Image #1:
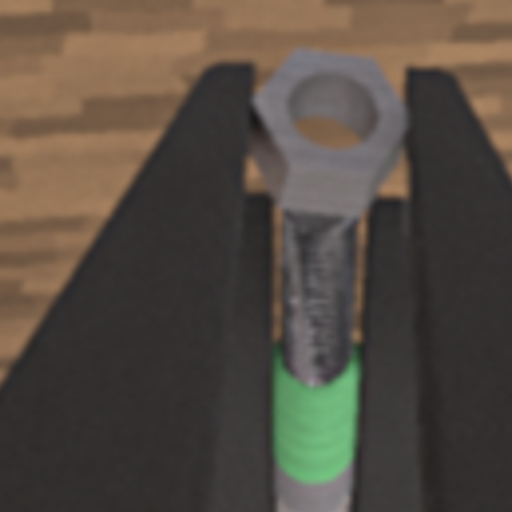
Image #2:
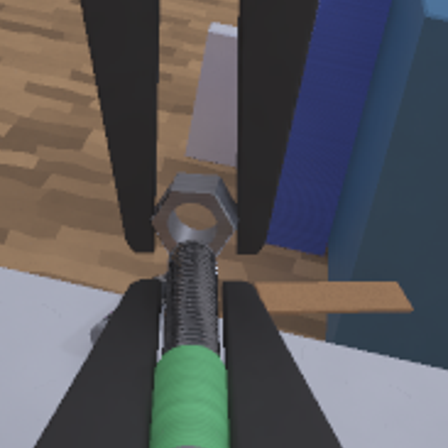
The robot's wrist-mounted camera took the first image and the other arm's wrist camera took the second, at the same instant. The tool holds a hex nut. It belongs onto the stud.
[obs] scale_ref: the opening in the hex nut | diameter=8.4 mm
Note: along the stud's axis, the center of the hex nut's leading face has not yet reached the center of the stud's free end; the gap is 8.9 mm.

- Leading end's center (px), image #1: (321, 154)
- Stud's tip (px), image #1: (321, 195)
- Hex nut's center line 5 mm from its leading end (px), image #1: (330, 121)
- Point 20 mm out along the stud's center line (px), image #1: (324, 65)
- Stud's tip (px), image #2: (192, 260)
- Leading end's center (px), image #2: (192, 226)
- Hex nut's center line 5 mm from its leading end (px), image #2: (196, 212)
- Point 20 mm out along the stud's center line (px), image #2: (193, 204)
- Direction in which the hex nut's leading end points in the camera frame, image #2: [-0.15, 0.25, -0.96]
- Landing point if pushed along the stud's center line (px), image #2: (191, 252)
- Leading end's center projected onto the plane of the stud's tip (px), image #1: (319, 209)
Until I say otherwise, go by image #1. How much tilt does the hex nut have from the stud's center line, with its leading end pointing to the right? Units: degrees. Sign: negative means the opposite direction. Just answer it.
-8
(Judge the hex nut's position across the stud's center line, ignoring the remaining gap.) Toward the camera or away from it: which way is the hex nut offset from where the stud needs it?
Toward
